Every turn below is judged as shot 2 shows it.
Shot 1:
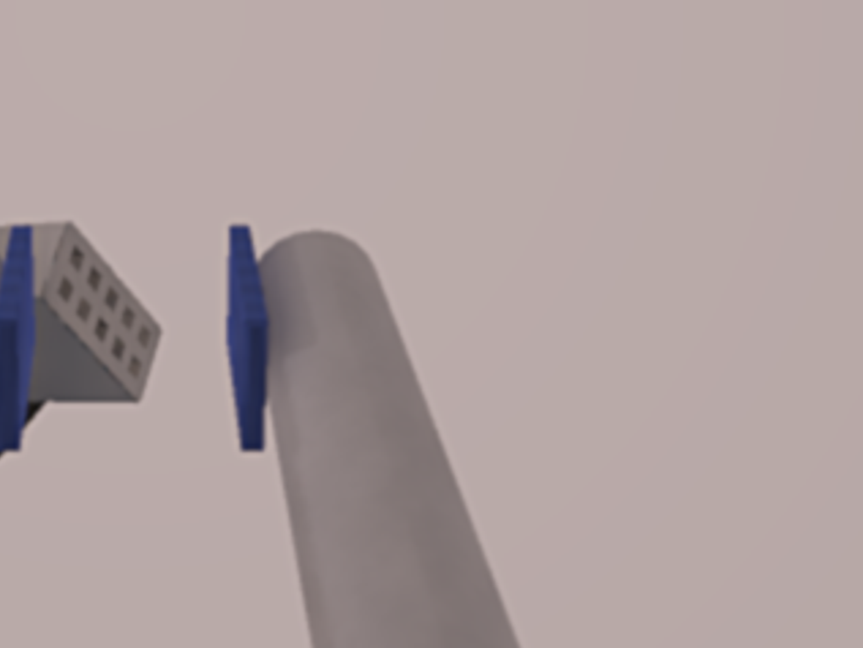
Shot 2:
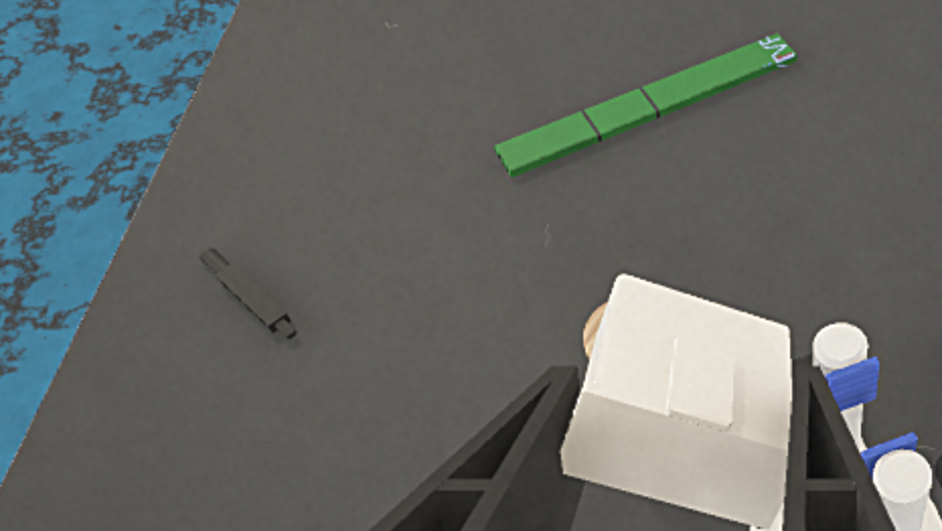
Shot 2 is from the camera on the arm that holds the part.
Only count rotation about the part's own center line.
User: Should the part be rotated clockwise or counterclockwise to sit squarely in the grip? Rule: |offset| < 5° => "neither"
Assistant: counterclockwise
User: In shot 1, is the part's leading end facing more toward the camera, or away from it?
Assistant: toward
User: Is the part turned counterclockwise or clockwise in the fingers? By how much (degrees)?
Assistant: clockwise, 22°
